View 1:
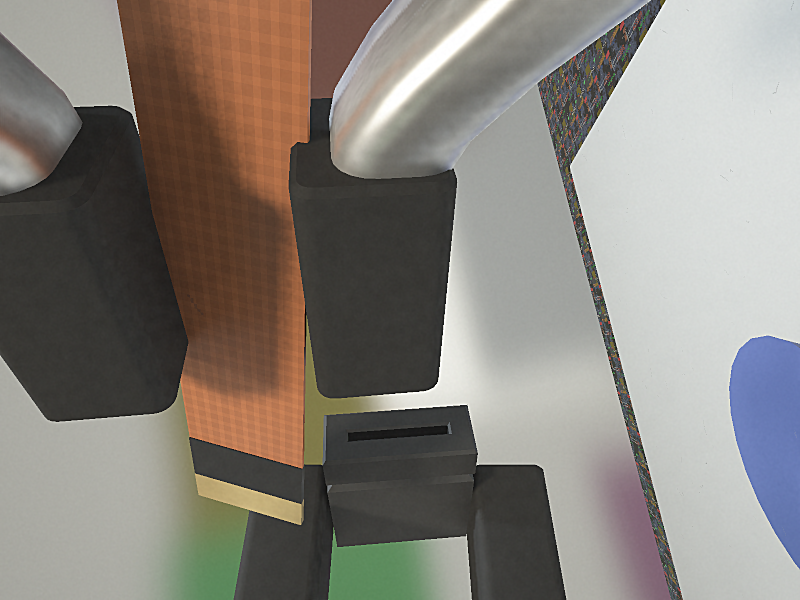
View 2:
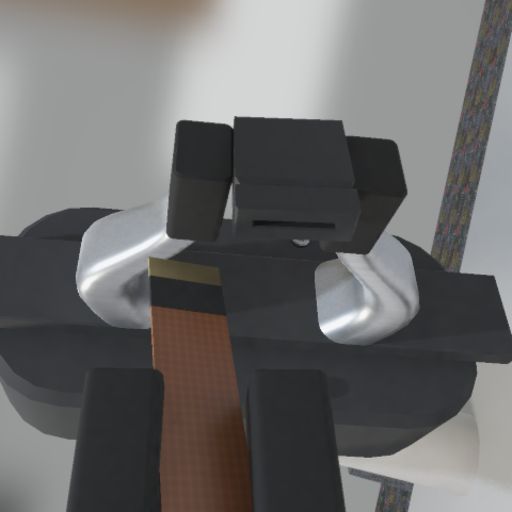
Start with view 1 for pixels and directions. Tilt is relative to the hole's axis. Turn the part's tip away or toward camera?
away
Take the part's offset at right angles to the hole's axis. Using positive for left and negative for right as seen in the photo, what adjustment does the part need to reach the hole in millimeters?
-18.8 mm
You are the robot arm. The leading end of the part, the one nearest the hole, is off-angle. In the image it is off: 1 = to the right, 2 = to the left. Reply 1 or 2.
2
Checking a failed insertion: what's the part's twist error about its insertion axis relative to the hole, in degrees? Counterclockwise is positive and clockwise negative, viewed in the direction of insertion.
-19°
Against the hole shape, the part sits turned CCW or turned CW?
CW
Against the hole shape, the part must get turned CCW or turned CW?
CCW
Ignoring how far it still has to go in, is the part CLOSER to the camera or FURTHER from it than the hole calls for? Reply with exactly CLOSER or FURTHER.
CLOSER
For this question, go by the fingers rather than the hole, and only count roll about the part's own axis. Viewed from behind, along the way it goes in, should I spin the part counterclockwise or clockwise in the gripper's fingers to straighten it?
counterclockwise
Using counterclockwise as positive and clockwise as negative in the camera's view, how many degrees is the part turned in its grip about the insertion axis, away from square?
-20°
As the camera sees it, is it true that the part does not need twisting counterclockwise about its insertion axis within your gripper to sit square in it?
No
